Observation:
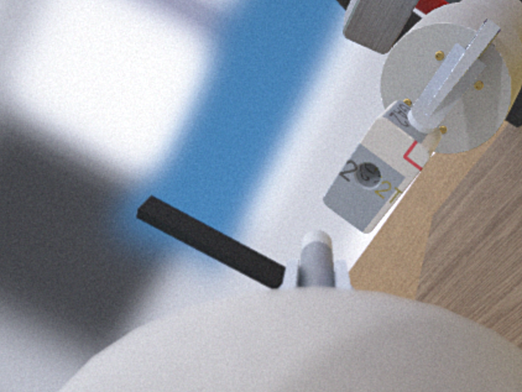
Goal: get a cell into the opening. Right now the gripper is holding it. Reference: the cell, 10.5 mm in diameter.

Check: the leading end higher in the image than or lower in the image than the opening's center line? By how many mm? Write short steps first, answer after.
Leading end at [317, 244], opening at [367, 176]
Gap along the axis ≈ 56.1 mm
Pushed straight in, it lands at [364, 184]
Its miss has a component of 9.2 px toward the bottom of the picture
Scale that way ≈ 2.17 px/mm
Offset = 9.2 / 2.17 = 4.2 mm
=> lower, 4.2 mm
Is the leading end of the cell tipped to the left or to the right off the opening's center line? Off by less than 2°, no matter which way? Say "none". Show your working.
Leading end at [317, 244]
30 mm back along its center line: [316, 283]
If it were straight, that would be at [279, 291]
The difference has a component of 35.4 px to the right
At about 3.26 px/mm, that's 35.4 / 3.26 = 10.9 mm
Its tail end leans asin(10.9 / 30) = 21° that way, so its leading end points to the left
=> left
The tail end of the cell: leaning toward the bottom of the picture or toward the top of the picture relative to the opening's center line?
up
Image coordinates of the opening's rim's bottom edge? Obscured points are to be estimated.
[367, 187]
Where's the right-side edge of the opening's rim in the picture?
[380, 177]
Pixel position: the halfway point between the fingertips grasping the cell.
[316, 273]
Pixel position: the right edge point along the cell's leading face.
[331, 244]
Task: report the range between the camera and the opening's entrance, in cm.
20.9 cm
